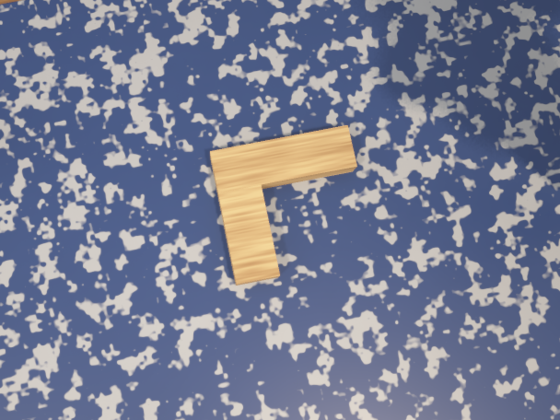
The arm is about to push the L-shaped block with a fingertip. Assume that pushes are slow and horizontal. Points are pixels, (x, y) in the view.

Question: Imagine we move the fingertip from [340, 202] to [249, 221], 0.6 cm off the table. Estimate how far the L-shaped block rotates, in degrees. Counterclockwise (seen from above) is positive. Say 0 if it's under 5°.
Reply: -18

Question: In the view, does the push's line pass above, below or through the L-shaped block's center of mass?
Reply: Below it

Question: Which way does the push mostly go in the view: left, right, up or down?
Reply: left
